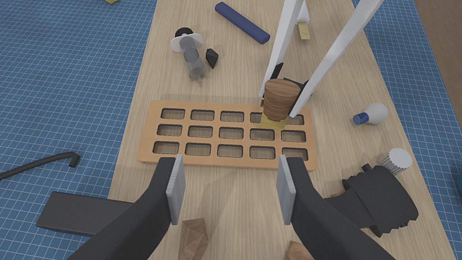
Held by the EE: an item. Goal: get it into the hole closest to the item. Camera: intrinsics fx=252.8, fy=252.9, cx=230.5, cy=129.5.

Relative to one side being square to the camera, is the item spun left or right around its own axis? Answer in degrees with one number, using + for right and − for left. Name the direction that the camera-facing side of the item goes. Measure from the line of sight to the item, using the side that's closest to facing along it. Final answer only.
3

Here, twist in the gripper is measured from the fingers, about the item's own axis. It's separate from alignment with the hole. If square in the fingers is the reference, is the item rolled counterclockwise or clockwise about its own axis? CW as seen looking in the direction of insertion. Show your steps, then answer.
Across its tip, its midline runs from (261, 121) to (283, 126)
Square in the fingers, that would run from (263, 117) to (281, 130)
So it's rolled about 26° counterclockwise
So: counterclockwise

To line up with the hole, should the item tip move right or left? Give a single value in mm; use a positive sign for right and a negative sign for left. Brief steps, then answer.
Tip at (272, 123), hole at (262, 134)
Gap along the axis ≈ 25.3 mm
Pushed straight in, it lands at (268, 136)
Its miss has a component of 6.9 px right
Scale that way ≈ 0.95 px/mm
Offset = 6.9 / 0.95 = 7.3 mm
So: -7.3

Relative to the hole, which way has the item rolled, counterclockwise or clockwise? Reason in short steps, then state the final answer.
Across its tip, its midline runs from (261, 121) to (283, 126)
Matched to the hole, that would run from (261, 123) to (283, 124)
So it's rolled about 12° clockwise
So: clockwise

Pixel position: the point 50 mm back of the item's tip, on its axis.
(281, 90)

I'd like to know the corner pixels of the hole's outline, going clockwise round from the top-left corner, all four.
(250, 128), (273, 129), (274, 140), (250, 138)

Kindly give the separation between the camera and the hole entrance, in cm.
27.2 cm

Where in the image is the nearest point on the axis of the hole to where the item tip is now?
(265, 121)
